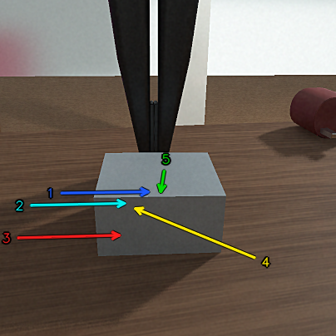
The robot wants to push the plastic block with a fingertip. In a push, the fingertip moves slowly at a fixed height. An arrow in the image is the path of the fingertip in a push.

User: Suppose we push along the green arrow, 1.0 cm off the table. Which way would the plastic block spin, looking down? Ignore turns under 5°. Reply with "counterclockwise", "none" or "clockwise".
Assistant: none
